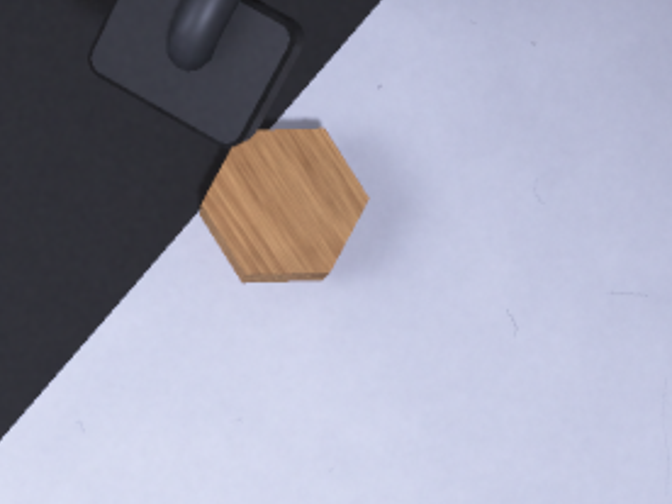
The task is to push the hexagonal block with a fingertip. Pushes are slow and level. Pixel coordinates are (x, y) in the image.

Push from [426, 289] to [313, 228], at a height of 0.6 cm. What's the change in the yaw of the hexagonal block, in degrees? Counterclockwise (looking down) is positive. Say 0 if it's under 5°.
0
